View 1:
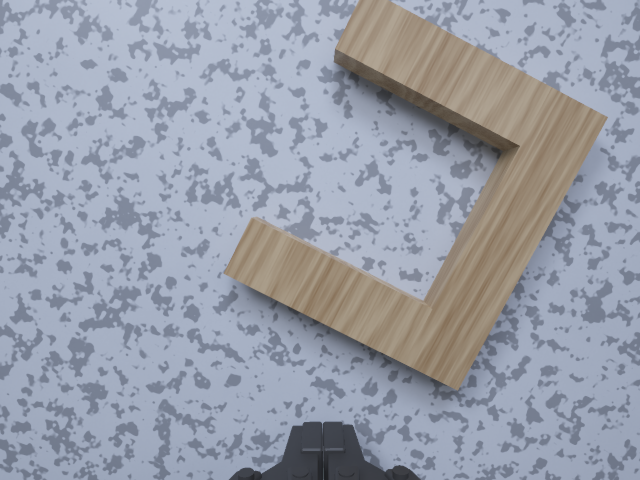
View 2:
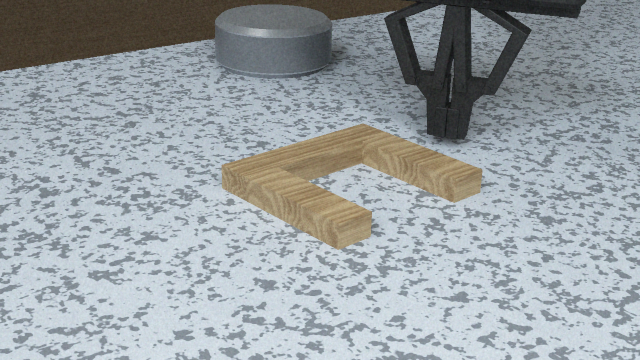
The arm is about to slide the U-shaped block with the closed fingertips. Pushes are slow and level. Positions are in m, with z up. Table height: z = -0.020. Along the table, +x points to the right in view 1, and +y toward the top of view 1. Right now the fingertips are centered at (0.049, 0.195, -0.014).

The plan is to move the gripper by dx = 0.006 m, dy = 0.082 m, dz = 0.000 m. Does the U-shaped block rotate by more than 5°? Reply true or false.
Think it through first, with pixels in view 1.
The push goes from (322, 438) to (340, 202).
In view 1, it goes mostly up.
The center of mass is at (431, 208).
The push's line passes left of the center of mass.
Pushing up, left of the center of mass, turns it clockwise.
Answer: true
